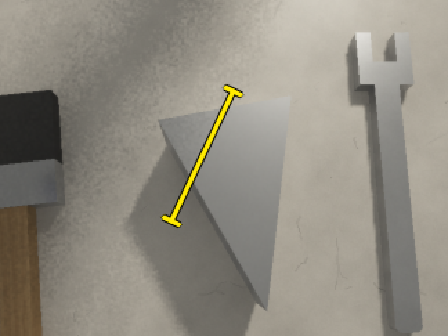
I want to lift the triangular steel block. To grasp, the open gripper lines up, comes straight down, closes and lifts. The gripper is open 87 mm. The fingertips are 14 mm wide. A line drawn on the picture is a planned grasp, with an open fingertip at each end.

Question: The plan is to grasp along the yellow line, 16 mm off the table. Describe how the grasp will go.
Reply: It slips out of the fingers as they lift.
